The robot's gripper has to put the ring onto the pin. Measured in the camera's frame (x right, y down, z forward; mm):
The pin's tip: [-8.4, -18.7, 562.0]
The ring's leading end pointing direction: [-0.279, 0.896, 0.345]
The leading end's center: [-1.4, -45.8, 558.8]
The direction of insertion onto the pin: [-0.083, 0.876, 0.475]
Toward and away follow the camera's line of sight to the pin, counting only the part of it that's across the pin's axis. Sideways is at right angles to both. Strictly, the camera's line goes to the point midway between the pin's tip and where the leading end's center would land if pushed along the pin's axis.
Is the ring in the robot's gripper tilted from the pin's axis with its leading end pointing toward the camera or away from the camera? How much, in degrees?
Toward, 8 deg
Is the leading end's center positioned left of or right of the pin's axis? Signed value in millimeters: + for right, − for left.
4.5
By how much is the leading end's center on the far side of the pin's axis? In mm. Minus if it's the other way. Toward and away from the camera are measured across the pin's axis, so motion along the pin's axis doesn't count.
10.2
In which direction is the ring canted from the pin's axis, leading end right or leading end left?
Left
